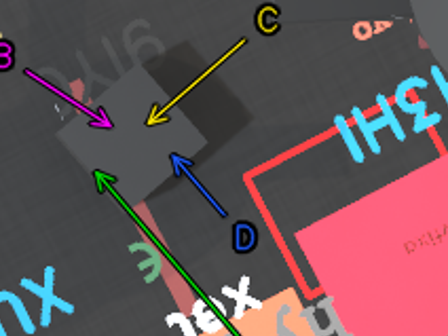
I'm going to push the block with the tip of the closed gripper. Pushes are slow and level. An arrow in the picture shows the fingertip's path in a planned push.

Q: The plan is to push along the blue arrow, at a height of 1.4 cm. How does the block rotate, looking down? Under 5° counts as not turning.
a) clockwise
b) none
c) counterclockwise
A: c
